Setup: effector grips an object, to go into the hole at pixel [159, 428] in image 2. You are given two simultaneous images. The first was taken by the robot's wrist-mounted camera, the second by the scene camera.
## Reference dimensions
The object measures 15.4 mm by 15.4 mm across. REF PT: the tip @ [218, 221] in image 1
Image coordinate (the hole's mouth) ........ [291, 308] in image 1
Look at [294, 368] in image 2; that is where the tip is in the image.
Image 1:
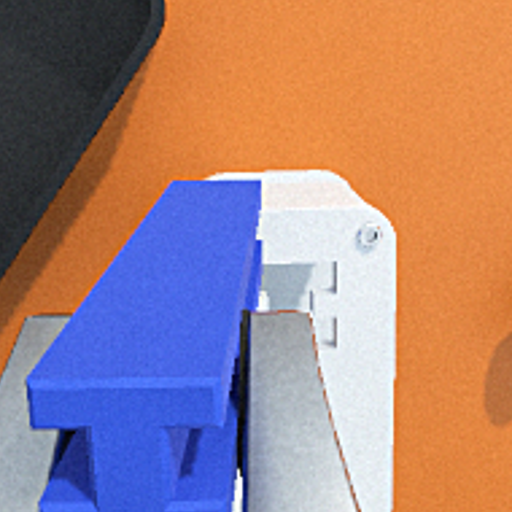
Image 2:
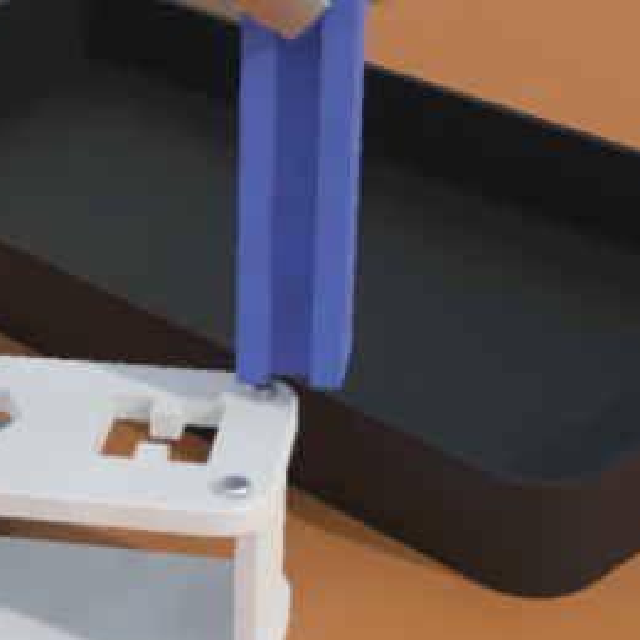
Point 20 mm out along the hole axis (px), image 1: [307, 347]
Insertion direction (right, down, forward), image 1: [-0.14, -0.22, 0.97]
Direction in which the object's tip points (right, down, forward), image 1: [0.00, -0.24, 0.97]
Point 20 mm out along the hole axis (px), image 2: [157, 310]
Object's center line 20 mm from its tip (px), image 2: [298, 242]
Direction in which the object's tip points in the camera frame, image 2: [0.06, 0.88, 0.48]
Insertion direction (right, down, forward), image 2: [0.08, 0.80, 0.59]
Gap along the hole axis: 4 mm
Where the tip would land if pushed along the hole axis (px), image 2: [293, 392]
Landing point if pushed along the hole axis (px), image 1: [217, 216]
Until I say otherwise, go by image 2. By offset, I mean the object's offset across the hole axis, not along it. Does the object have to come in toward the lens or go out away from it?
in
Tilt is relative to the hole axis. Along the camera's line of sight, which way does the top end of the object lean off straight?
Away from the camera
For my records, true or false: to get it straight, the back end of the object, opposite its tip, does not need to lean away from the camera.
True
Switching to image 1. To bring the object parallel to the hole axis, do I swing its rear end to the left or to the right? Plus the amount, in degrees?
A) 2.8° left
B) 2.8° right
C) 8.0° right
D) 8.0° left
C
